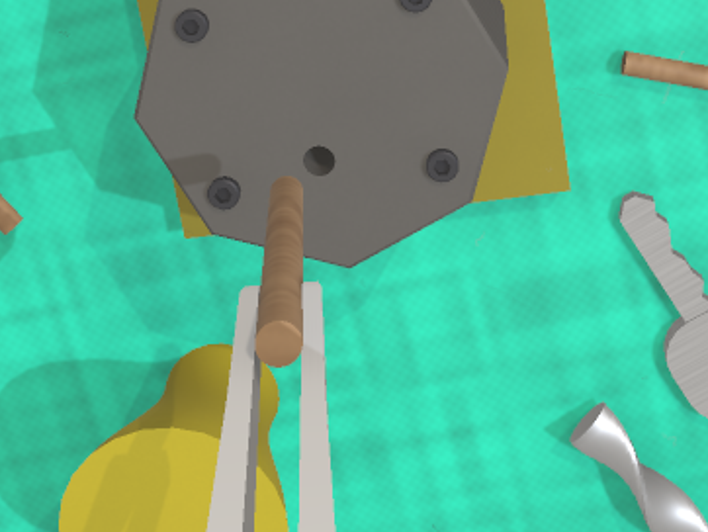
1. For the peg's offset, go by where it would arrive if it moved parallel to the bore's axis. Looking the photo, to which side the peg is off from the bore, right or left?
Left
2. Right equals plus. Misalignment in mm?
-3.1 mm
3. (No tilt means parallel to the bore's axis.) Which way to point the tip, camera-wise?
Toward the camera.
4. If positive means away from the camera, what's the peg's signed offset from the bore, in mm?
-3.8 mm
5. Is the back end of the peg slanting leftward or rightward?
It slants rightward.
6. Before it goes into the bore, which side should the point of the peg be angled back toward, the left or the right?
It should be angled back toward the right.
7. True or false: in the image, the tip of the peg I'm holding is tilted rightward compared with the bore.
False
